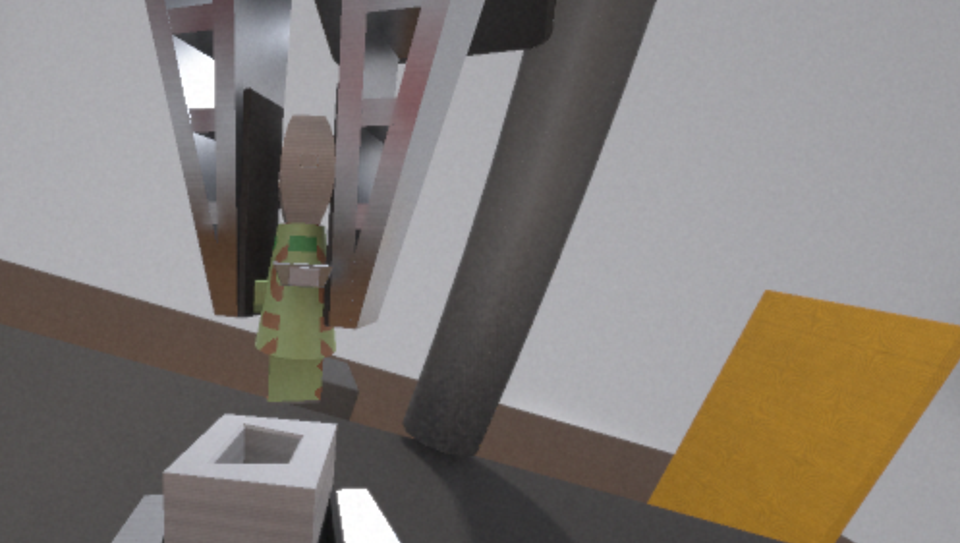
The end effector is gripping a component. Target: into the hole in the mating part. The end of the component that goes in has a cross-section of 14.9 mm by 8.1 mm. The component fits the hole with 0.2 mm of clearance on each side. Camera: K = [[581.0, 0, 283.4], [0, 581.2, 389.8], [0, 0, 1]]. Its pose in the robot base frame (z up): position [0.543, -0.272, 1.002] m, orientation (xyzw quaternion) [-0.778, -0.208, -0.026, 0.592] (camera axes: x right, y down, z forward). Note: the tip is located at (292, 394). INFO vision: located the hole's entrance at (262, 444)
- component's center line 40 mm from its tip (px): (306, 126)
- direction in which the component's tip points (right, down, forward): [-0.05, 0.97, 0.24]
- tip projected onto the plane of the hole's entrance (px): (292, 403)
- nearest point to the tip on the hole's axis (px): (262, 433)

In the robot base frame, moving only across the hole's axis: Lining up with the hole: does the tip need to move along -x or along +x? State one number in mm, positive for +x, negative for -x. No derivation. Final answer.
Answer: +2

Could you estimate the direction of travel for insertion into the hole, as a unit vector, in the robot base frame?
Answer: [0.26, 0.00, -0.97]

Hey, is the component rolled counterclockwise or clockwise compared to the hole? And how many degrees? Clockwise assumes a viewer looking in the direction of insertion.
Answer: counterclockwise, 11.7°

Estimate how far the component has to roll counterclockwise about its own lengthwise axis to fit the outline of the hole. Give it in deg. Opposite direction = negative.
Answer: -11.7

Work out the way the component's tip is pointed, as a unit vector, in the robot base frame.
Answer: [0.25, 0.00, -0.97]

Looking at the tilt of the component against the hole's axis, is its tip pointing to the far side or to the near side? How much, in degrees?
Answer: far side, 0.1°

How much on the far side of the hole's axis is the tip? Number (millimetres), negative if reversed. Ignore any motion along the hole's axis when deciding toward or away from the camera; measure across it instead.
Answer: +21

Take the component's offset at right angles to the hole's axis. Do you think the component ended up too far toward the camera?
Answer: No

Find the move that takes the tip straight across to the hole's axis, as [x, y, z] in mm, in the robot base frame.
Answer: [2.1, -21.2, 0.5]
